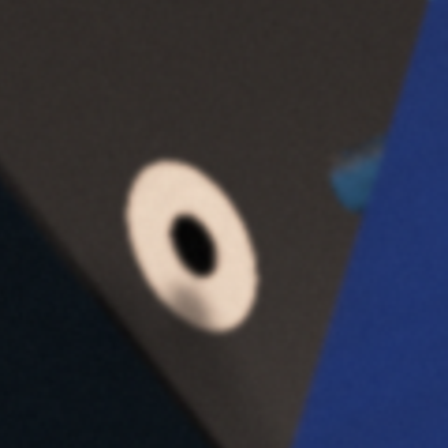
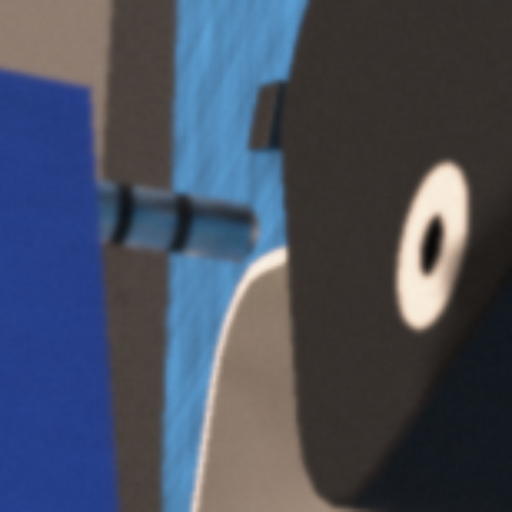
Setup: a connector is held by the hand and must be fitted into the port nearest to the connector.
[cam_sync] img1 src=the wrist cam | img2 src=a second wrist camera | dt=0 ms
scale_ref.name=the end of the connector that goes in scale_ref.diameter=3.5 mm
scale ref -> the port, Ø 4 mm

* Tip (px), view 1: [345, 186]
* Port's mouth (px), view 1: [193, 245]
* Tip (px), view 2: [251, 233]
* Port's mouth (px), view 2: [432, 245]
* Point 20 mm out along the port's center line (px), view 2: [111, 179]
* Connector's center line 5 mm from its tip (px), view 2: [170, 221]
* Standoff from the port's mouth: 11 mm
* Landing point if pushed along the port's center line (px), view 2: [436, 271]
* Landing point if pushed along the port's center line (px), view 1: [179, 267]
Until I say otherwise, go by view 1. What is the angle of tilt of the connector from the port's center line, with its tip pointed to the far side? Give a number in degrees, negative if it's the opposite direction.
5
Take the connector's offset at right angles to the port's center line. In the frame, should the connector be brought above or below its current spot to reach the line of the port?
Above
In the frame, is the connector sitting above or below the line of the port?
Below
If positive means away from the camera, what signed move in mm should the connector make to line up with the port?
+2 mm
